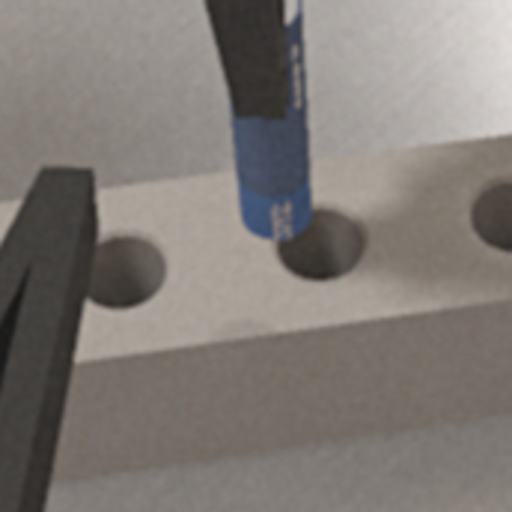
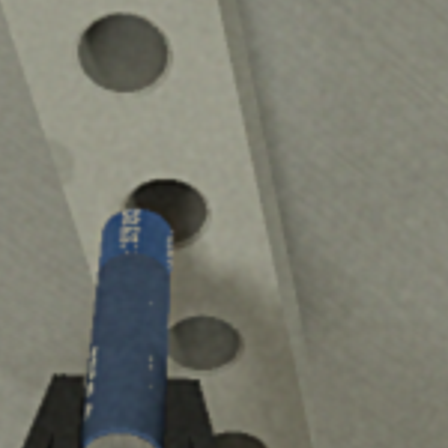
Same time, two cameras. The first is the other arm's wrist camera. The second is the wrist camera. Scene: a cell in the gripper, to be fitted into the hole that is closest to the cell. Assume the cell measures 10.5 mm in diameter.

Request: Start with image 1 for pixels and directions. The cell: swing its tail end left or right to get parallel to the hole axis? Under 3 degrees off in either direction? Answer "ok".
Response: ok

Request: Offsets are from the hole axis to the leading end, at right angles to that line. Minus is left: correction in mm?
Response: 6.1 mm

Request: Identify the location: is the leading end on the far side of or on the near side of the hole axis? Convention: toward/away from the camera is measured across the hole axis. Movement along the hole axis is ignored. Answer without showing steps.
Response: near side

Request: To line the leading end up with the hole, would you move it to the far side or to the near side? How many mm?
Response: 3.2 mm to the far side

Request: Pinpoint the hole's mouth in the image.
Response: (320, 241)

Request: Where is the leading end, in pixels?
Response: (276, 211)

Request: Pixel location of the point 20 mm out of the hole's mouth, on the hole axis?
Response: (316, 158)

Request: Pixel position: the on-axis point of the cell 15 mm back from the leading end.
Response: (271, 146)

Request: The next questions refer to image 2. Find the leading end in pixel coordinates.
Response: (137, 235)

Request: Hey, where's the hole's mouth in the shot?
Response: (165, 214)

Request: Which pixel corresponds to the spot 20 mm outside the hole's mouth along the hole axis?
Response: (162, 298)

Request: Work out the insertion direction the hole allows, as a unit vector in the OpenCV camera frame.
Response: [0.04, -0.65, 0.76]

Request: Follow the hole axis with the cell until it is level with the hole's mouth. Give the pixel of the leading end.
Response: (140, 185)

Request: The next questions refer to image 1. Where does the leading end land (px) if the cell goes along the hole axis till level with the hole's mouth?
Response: (279, 262)
